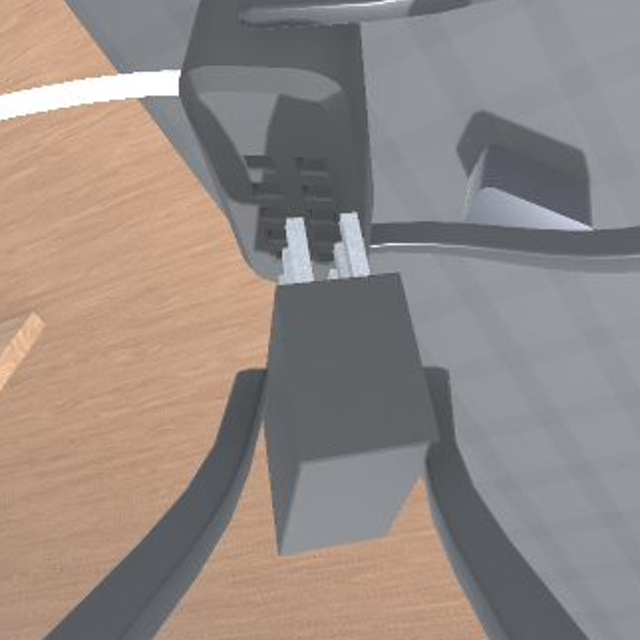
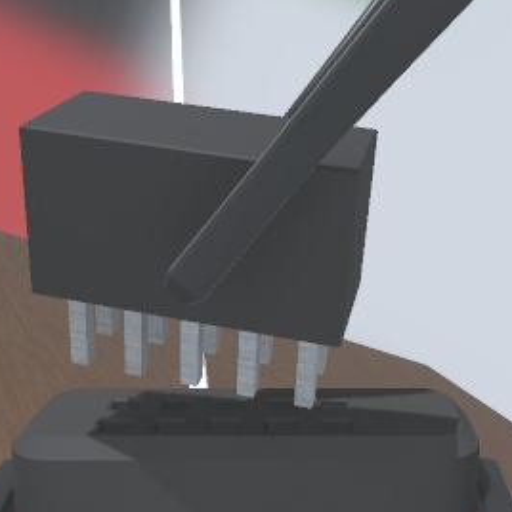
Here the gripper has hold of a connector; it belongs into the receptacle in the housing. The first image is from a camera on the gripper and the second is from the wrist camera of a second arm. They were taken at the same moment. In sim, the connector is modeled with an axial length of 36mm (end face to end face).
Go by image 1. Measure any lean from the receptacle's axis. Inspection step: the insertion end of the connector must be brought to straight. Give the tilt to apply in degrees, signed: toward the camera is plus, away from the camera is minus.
7°
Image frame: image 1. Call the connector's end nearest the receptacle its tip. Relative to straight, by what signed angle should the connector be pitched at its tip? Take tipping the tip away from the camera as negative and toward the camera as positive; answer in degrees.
+7°
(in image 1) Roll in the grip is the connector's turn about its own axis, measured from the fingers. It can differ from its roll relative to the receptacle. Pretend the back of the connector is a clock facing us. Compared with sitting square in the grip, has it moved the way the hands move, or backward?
It has moved the way the hands move, 10°.
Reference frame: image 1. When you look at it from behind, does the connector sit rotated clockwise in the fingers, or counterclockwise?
clockwise
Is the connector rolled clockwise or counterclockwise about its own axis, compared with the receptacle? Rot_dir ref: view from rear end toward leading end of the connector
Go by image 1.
clockwise
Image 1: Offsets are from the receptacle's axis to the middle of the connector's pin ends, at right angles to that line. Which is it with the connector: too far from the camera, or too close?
Too far from the camera, 2.7 mm.
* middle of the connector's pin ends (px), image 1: (311, 275)
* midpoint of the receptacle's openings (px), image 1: (297, 216)
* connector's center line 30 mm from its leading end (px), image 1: (343, 464)
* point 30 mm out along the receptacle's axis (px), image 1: (269, 402)
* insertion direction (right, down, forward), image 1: [0.07, -0.82, 0.56]
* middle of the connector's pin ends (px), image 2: (200, 364)
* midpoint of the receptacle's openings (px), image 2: (227, 414)
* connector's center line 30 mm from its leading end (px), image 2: (205, 168)
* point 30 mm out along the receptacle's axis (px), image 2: (224, 214)
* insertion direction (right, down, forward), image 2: [0.00, 0.99, 0.15]
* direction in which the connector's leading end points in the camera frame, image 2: [-0.07, 0.91, 0.41]
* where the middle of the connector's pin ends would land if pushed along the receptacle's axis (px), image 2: (202, 422)
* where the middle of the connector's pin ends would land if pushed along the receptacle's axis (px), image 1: (317, 226)
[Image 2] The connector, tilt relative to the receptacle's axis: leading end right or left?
left
